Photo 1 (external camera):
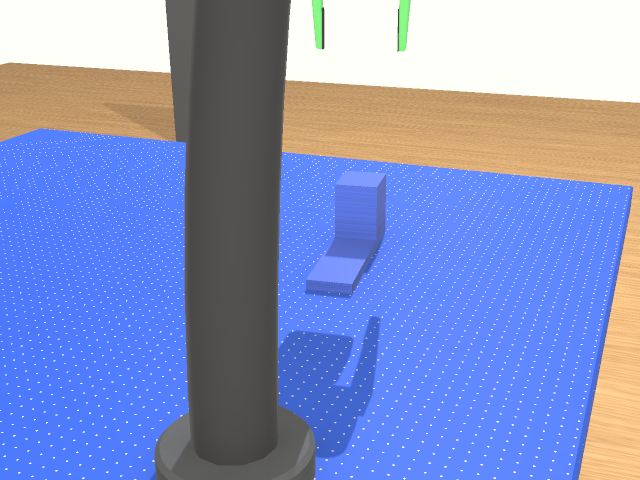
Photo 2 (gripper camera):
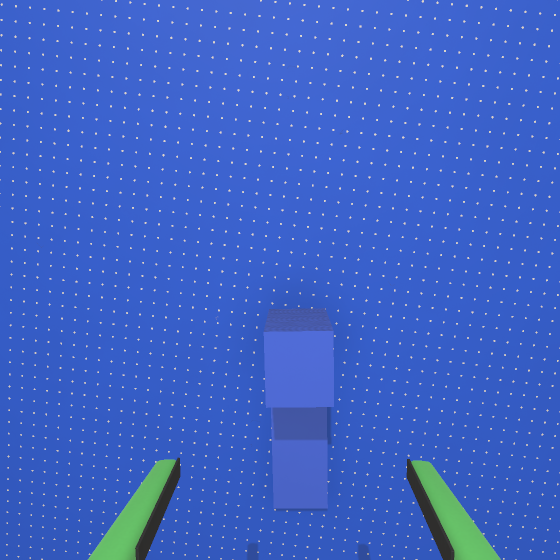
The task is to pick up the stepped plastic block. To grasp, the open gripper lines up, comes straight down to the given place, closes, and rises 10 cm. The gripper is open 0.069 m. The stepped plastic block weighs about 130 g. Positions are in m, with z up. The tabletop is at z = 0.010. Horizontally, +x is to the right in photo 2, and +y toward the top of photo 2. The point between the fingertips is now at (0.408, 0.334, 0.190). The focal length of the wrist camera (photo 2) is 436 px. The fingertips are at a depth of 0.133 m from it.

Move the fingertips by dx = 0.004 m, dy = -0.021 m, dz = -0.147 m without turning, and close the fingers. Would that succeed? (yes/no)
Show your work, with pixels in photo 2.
Open fingertips: (244, 367) and (351, 367)
Their height above the table: 0.032 m
Way in: clear.
The fingers overlap it by 0.029 m from their tips.
Width at the pads: 0.039 m
Once gripped, the pads press on it head-on.
Weight: about 130 g
Center of mass: (298, 377), 0.010 m horizontally from the middle of where it's gripped
The pads can hold that.
Answer: yes

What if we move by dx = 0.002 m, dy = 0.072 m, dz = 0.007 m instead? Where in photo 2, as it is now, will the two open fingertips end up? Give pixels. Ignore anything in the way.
(173, 232) and (434, 230)

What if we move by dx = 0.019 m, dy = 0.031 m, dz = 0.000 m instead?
(240, 370) and (476, 370)

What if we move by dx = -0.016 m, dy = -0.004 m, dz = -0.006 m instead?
(137, 467) and (352, 468)

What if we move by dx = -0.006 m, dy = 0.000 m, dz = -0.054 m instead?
(197, 394) and (358, 394)

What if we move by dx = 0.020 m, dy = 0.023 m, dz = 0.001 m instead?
(244, 396) and (480, 396)

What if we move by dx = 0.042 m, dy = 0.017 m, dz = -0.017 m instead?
(314, 393) and (522, 393)
